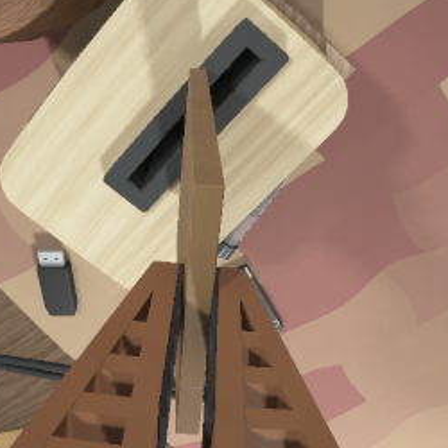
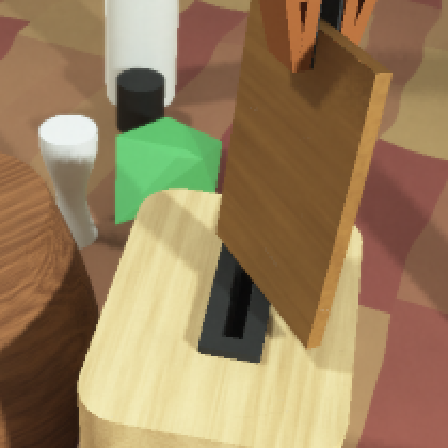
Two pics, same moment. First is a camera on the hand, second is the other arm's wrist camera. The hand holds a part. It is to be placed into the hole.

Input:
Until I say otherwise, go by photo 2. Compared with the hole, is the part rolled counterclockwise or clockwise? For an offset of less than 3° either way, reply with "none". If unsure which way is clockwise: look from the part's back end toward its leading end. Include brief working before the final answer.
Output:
Across its leading end, its midline runs from (258, 288) to (272, 285)
Matched to the hole, that would run from (257, 285) to (273, 288)
So it's rolled about 36° counterclockwise
=> counterclockwise
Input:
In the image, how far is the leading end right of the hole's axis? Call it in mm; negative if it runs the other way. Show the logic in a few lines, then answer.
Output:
Leading end at (265, 286), hole at (245, 271)
Gap along the axis ≈ 2.4 mm
Pushed straight in, it lands at (264, 293)
Its miss has a component of 21.1 px right
Scale that way ≈ 3.64 px/mm
Offset = 21.1 / 3.64 = 5.8 mm
=> 5.8
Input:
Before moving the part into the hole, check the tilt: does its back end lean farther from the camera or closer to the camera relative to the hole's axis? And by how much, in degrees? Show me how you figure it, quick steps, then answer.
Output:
Leading end at (265, 286)
50 mm back along its center line: (297, 126)
If it were straight, that would be at (286, 130)
The difference has a component of 6.0 px farther from the camera
At about 2.23 px/mm, that's 6.0 / 2.23 = 2.7 mm
Its back end leans asin(2.7 / 50) = 3° that way, so its leading end points closer to the camera
=> 3° farther
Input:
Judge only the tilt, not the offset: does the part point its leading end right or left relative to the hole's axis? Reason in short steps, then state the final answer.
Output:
Leading end at (265, 286)
50 mm back along its center line: (297, 126)
If it were straight, that would be at (286, 130)
The difference has a component of 11.3 px right
At about 4.24 px/mm, that's 11.3 / 4.24 = 2.7 mm
Its back end leans asin(2.7 / 50) = 3° that way, so its leading end points left
=> left
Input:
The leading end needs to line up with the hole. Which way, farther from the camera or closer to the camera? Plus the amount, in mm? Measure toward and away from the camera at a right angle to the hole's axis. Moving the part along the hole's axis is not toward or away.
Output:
7.6 mm farther
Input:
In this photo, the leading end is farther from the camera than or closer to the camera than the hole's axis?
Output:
closer
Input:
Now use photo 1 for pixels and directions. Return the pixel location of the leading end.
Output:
(190, 156)
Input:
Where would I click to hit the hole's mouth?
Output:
(191, 121)
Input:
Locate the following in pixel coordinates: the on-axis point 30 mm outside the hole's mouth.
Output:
(182, 161)
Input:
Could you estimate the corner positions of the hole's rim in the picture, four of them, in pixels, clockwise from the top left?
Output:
(246, 46), (261, 59), (141, 190), (127, 179)
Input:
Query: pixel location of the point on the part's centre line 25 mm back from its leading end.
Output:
(191, 193)
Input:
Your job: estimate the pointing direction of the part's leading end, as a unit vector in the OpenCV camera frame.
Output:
[-0.08, -0.42, 0.90]
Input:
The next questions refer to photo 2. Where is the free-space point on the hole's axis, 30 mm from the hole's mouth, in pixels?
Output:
(255, 184)
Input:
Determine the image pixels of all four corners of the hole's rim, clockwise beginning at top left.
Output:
(248, 214), (265, 217), (242, 338), (222, 334)
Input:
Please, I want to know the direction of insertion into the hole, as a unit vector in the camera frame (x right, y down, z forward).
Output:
[0.01, 0.64, 0.76]
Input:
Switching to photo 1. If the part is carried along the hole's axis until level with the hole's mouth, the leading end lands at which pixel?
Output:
(190, 153)
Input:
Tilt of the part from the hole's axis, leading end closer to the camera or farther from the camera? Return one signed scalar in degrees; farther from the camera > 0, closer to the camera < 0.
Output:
1
